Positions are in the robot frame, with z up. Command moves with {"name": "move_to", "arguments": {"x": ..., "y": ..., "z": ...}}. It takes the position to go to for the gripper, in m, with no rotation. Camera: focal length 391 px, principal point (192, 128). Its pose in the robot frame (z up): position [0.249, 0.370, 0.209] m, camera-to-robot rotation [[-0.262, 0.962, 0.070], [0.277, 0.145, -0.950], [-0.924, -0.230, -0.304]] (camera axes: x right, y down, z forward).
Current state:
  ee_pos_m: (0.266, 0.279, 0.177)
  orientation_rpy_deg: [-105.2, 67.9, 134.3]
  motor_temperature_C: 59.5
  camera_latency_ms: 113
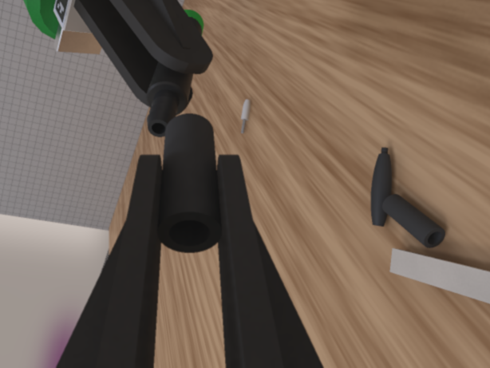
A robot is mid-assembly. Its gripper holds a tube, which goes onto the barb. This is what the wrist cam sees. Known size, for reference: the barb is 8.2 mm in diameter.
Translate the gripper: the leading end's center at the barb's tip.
{"name": "move_to", "arguments": {"x": 0.267, "y": 0.274, "z": 0.185}}
